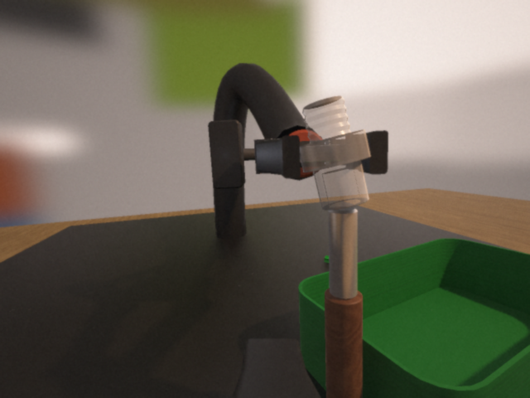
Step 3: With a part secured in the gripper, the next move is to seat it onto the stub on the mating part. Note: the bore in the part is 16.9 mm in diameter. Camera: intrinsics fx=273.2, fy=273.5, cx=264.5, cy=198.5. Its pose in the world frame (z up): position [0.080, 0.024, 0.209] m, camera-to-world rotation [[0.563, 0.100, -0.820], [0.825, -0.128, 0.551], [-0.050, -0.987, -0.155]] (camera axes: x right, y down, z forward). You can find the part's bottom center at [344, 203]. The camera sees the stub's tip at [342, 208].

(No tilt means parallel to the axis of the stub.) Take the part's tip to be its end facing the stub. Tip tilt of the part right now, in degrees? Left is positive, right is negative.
-12°
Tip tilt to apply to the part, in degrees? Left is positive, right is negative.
+12°
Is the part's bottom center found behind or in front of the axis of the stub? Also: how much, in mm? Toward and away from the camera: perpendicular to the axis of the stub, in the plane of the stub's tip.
Hard to tell from this view: probably between 10.0 mm in front and 3.0 mm behind. I'd look again from closer, or from another side.
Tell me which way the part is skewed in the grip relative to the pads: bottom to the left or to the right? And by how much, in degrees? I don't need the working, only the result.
Right, 12 deg
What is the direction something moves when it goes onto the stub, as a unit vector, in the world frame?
[0.00, 0.00, -1.00]
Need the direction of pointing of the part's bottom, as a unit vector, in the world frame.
[0.14, 0.14, -0.98]
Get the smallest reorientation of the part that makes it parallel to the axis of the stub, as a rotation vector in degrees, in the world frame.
[-8, 8, 0]
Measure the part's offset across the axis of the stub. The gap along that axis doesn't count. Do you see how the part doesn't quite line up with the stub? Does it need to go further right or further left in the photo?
It needs to go further left.
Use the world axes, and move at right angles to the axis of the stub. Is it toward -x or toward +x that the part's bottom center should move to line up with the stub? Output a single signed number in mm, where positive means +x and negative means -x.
-3.1
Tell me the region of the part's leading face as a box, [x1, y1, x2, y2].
[321, 197, 369, 210]
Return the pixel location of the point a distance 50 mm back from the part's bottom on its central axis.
[324, 112]
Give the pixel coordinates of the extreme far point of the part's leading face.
[344, 199]
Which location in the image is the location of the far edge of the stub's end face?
[342, 206]
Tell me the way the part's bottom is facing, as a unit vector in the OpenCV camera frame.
[0.25, 0.96, 0.11]
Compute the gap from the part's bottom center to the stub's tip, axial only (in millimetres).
3.3 mm
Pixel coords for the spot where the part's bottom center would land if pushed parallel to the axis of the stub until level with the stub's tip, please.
[344, 209]
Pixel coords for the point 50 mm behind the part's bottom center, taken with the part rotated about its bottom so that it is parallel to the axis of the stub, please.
[344, 109]
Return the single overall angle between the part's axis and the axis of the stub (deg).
12 deg
